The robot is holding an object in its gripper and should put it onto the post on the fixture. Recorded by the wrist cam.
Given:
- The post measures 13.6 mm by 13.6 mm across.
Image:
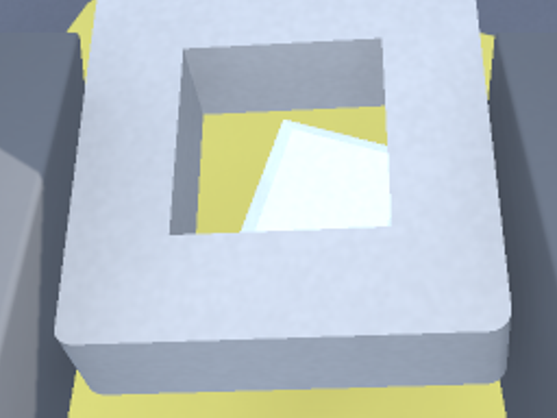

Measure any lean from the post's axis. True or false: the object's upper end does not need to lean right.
false
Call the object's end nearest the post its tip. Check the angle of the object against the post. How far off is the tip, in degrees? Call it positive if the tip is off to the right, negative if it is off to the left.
+2°
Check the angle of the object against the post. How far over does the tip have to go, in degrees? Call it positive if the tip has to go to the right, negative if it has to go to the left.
-2°
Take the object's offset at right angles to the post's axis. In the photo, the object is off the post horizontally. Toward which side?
The left side
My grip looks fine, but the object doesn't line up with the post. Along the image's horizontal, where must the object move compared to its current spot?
To the right of it.
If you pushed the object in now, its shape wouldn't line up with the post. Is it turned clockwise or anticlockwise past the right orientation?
It's turned anticlockwise past it.
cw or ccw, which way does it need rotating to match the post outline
cw
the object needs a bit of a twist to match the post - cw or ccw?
cw
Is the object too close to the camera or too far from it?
Too close
